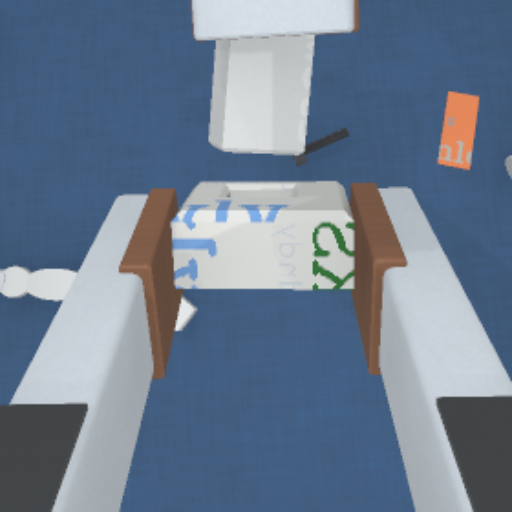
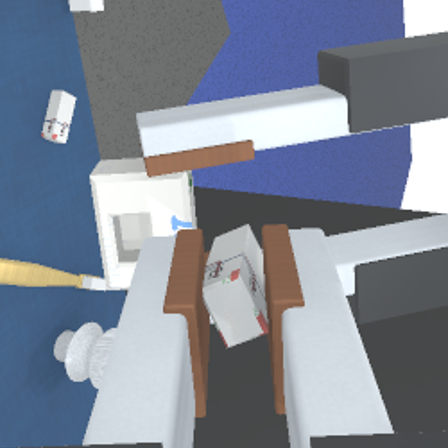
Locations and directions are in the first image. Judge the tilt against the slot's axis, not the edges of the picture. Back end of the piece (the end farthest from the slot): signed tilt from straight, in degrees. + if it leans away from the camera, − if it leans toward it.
4°

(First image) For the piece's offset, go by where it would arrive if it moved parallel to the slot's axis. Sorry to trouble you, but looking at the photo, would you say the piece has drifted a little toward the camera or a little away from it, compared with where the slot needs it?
toward

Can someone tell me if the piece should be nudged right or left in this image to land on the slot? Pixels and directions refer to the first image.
It should be nudged right.

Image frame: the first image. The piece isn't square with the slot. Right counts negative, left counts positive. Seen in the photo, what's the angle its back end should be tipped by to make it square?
6°

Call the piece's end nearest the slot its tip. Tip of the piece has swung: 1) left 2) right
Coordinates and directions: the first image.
1

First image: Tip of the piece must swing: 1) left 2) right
2
